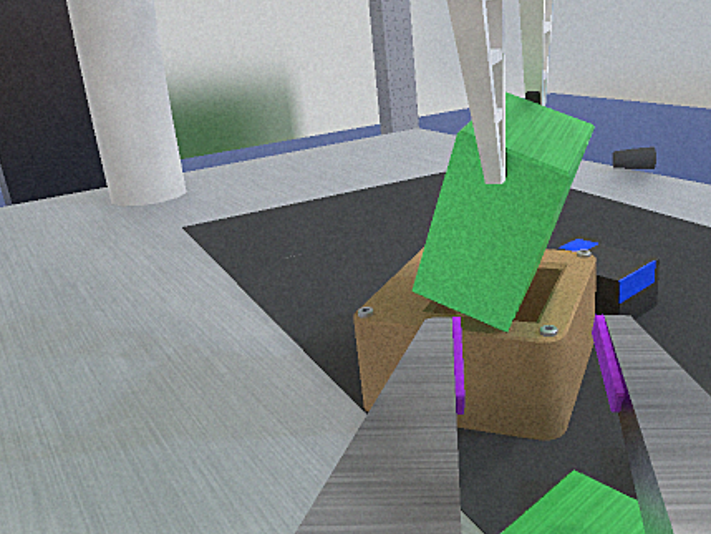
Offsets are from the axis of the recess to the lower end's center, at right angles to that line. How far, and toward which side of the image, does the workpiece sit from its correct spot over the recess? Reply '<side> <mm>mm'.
left 7.6mm

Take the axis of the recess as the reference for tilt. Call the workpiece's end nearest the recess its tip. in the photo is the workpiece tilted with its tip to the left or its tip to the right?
left

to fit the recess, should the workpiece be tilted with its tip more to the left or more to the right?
right

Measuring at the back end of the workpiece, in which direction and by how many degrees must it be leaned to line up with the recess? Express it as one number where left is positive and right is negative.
+18°

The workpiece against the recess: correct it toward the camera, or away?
away

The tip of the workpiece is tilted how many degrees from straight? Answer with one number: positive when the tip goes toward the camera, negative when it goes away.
-12°

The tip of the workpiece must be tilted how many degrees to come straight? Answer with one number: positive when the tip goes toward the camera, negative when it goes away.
+12°
